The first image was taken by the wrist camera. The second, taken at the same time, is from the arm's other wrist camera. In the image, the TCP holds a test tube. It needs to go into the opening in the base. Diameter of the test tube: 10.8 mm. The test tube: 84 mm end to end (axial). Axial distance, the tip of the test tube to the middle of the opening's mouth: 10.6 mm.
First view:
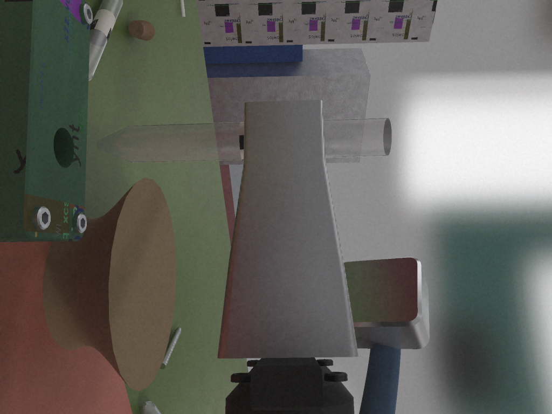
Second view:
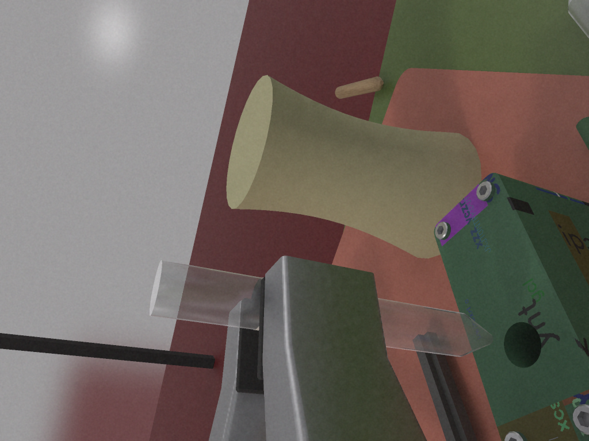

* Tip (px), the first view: (98, 145)
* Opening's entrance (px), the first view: (64, 147)
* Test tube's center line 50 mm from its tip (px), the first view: (269, 140)
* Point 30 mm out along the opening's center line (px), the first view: (165, 146)
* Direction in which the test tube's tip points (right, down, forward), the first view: [-1.00, 0.02, 0.03]
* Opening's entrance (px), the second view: (521, 344)
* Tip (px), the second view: (489, 339)
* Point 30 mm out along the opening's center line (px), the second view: (429, 330)
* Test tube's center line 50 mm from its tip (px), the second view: (313, 311)
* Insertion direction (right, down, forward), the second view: [0.91, 0.20, 0.36]
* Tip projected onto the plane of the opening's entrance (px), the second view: (519, 343)
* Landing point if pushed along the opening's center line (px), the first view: (63, 145)
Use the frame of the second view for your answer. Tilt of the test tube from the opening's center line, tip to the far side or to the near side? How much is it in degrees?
Near side, 1°
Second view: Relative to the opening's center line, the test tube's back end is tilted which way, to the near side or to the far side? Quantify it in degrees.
Far side, 1°
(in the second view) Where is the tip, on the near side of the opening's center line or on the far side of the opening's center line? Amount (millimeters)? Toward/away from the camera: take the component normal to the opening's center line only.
Far side, 0.8 mm
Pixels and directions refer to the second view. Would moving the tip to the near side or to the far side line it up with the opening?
Near side
